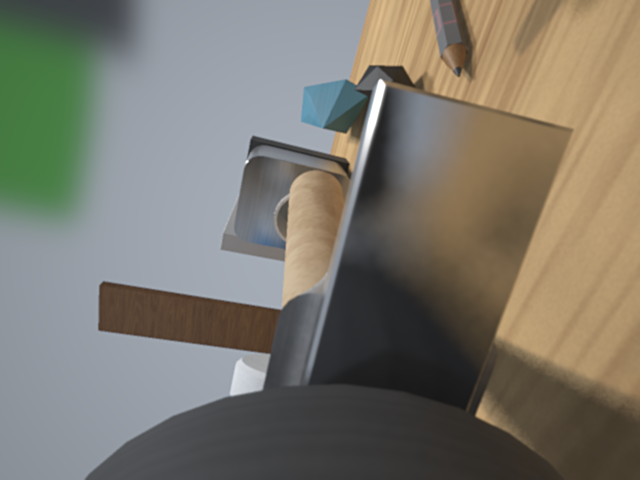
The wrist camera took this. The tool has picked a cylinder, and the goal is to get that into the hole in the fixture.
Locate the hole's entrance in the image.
(302, 220)
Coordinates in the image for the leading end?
(316, 193)
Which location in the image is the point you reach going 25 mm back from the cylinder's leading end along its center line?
(317, 216)
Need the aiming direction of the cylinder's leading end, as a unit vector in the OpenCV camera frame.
[-0.05, -0.56, 0.83]
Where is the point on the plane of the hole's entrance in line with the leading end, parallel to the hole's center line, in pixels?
(312, 180)
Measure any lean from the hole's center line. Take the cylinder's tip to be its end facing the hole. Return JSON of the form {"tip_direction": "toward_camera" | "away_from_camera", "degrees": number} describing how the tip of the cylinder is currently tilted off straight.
{"tip_direction": "toward_camera", "degrees": 11}
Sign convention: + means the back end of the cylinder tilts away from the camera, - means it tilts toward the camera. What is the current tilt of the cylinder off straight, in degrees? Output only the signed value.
+11
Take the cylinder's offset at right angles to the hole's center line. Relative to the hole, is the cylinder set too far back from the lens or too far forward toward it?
Too far forward toward the lens, 26.0 mm.
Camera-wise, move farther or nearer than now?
Farther
